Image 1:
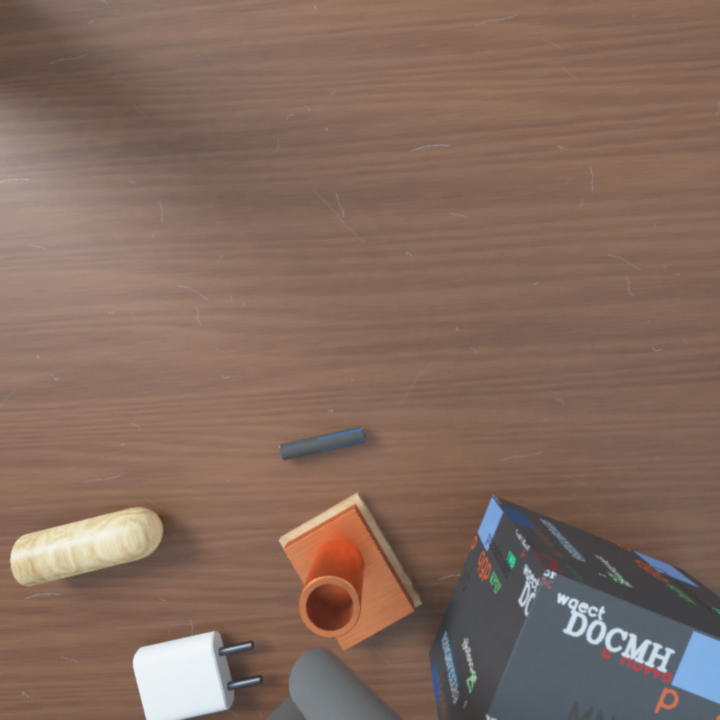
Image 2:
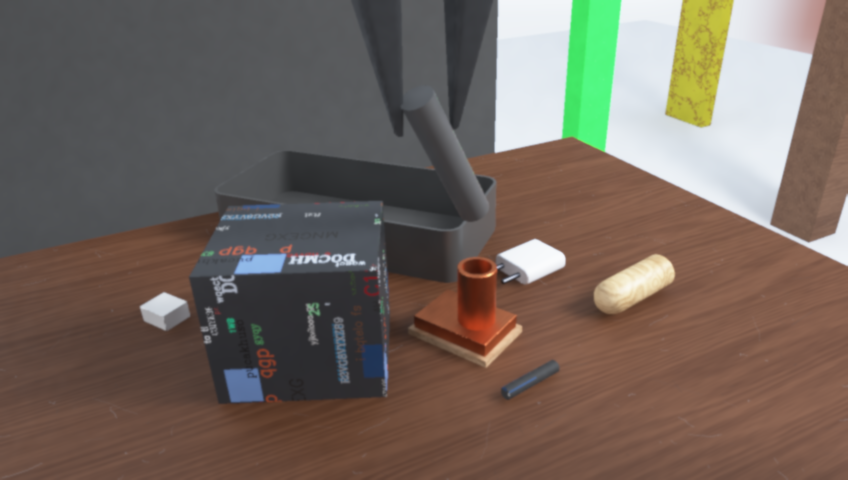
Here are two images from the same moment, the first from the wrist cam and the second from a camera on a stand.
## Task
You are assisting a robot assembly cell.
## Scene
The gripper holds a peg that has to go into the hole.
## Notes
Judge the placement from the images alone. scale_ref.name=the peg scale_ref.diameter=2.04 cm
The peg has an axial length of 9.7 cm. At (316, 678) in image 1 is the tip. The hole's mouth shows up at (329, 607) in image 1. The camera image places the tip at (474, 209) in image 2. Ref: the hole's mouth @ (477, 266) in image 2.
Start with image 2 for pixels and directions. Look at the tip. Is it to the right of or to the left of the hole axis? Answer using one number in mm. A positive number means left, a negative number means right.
2.1
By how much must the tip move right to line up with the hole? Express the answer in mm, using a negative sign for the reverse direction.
2.1
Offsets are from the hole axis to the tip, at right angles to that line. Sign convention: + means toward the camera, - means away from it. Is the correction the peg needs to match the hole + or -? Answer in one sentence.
The correction is +.
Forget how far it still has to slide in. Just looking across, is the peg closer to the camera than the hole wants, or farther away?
farther away
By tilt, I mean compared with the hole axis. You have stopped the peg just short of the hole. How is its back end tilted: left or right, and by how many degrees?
Left, 20°
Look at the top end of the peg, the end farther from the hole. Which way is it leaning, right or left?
Left
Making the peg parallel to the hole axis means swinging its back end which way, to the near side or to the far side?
far side
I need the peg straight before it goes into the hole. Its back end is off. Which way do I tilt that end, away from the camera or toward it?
Away from the camera.
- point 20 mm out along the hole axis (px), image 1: (324, 632)
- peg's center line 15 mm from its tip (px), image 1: (332, 696)
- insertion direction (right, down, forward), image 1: [0.04, -0.02, 1.00]
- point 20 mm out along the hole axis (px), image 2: (477, 240)
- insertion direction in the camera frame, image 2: [0.02, 0.88, 0.47]
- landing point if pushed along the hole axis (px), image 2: (474, 262)
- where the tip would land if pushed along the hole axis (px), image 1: (328, 620)
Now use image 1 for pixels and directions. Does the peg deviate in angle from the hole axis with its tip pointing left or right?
left
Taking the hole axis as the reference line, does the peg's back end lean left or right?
right
